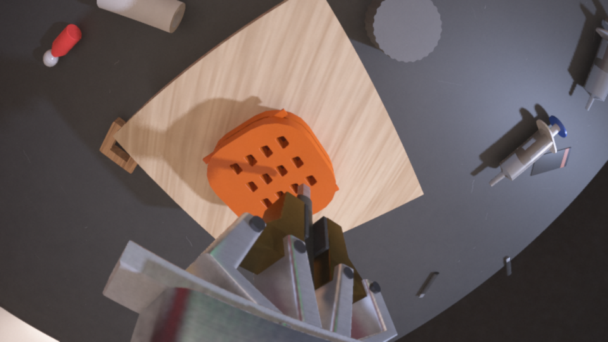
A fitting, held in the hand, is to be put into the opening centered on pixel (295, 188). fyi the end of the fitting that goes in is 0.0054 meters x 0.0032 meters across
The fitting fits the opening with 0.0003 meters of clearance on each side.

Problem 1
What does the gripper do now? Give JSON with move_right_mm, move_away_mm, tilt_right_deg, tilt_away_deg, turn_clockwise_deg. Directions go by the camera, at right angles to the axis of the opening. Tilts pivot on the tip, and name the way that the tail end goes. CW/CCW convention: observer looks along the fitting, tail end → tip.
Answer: {"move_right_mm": -3.9, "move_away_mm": 6.3, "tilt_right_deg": 2, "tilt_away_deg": -2, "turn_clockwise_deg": 19}
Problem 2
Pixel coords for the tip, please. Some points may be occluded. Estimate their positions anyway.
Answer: (304, 187)
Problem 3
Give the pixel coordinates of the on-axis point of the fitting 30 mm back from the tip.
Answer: (304, 239)
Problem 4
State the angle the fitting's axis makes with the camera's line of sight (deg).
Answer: 39°
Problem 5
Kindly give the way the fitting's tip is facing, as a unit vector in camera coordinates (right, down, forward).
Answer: [0.00, -0.59, 0.81]
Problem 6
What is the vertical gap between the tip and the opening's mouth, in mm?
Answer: 7.8 mm
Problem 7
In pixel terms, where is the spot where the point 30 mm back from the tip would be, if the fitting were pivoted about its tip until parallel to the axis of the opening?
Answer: (307, 238)
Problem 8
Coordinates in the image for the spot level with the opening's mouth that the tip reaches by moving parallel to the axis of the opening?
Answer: (303, 177)
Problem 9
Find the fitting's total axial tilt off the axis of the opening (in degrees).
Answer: 3°
